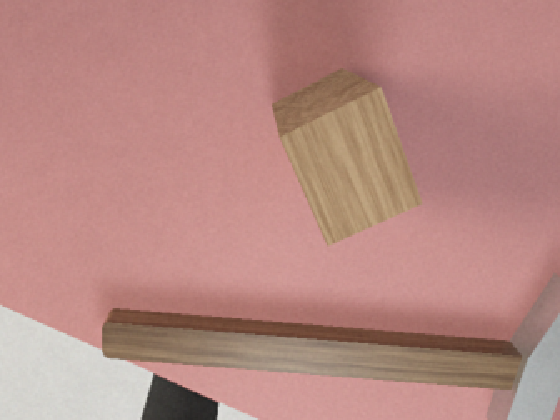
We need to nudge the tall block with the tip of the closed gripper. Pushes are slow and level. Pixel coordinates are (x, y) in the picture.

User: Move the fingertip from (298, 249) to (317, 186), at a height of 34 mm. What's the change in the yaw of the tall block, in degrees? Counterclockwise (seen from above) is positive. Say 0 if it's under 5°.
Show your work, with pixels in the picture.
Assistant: In the picture, it goes mostly up.
The center of mass is at (335, 146). Projected to the push's height, it's at (332, 141).
The push's line passes through the center of mass.
Pushing up, through the center of mass, slides it with almost no turn.
Answer: 0
